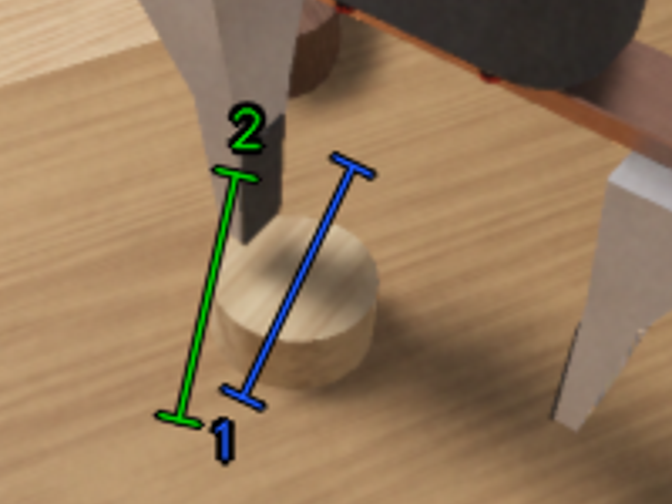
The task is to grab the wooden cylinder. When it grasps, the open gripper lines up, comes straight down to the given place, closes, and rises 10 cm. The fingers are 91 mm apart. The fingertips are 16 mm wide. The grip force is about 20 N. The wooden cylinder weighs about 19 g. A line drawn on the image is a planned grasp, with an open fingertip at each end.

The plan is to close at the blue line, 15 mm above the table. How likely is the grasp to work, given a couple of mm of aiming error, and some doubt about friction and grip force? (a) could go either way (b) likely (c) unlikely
b
